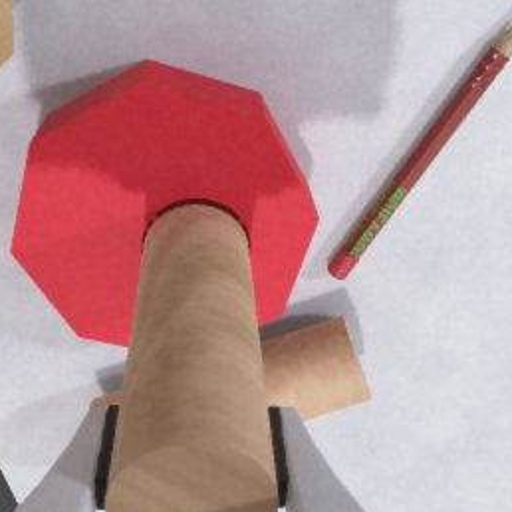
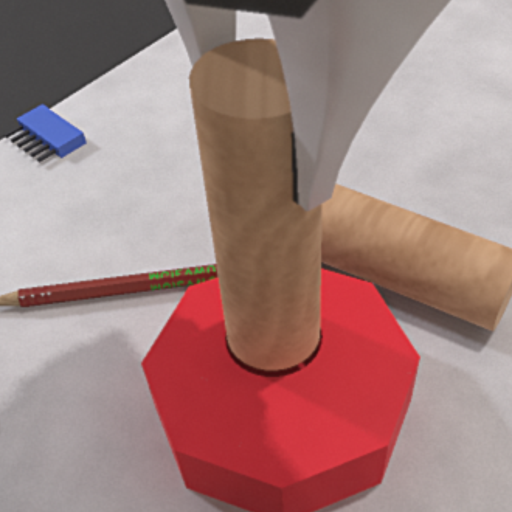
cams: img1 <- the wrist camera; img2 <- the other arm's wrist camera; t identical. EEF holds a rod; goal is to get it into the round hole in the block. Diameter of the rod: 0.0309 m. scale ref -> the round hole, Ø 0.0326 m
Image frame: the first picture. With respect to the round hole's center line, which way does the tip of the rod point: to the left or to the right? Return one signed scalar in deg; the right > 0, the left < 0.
0
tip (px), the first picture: [196, 252]
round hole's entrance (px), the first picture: [196, 247]
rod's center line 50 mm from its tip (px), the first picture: [194, 354]
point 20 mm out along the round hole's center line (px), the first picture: [195, 282]
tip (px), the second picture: [273, 331]
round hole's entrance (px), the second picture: [273, 336]
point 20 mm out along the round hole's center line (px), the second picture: [271, 298]
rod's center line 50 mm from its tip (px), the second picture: [266, 222]
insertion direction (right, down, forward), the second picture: [0.00, 0.58, 0.82]
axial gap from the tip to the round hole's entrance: 2.7 mm
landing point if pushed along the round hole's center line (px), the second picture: [273, 336]
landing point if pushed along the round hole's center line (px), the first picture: [196, 247]
